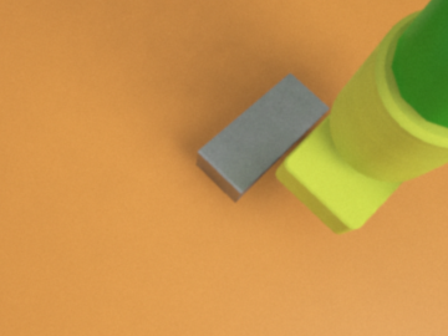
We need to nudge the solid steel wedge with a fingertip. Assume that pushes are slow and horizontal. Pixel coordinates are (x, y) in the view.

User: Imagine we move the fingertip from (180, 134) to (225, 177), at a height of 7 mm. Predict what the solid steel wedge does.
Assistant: It slides, and turns counterclockwise by about 25° (seen from above).
